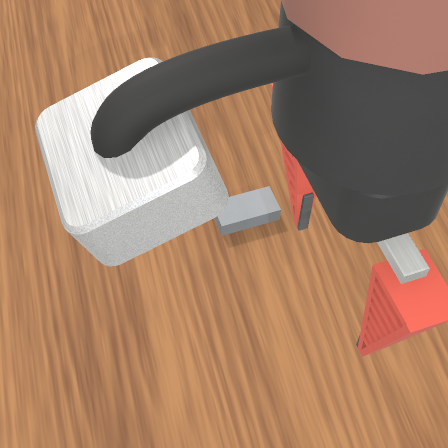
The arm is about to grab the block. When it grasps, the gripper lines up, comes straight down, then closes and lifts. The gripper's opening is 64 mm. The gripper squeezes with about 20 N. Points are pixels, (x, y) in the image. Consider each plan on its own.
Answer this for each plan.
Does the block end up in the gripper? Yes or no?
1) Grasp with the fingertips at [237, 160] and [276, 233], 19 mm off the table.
No
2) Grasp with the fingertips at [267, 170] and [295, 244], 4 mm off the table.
No
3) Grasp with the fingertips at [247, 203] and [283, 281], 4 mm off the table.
No
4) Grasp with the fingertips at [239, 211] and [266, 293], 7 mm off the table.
No
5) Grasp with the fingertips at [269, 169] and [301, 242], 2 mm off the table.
No
